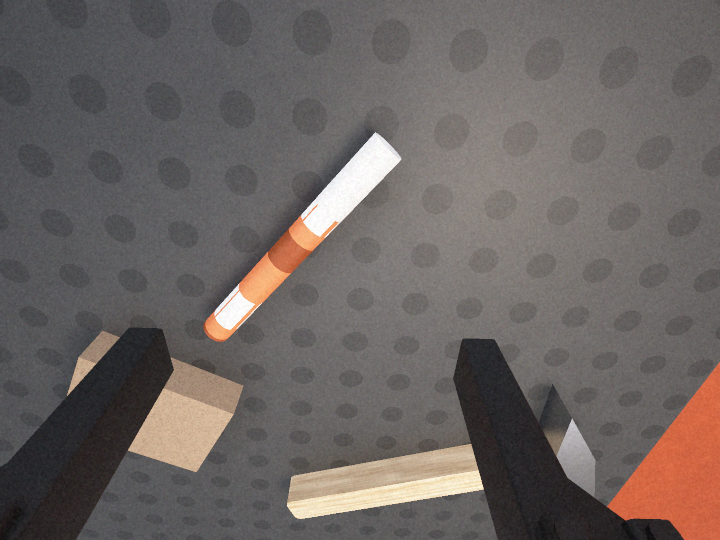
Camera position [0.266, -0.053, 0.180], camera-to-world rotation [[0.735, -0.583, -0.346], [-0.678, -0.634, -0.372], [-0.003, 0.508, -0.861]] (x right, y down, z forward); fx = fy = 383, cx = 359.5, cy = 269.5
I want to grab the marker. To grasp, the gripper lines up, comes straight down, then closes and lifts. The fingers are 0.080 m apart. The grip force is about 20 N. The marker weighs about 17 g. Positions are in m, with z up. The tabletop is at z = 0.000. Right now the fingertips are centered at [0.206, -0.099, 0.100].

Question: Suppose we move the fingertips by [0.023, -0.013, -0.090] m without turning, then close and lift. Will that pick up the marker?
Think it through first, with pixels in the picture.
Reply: Open fingertips: [303, 209] and [472, 215]
Their height above the table: 0.010 m
Way in: a finger hits the marker at [302, 226].
Answer: No.

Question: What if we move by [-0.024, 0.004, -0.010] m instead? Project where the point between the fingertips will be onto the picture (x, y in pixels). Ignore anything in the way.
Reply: [253, 365]

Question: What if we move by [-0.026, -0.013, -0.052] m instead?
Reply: [306, 317]

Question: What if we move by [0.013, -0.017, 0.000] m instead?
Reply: [389, 366]

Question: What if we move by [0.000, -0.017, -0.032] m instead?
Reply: [356, 318]
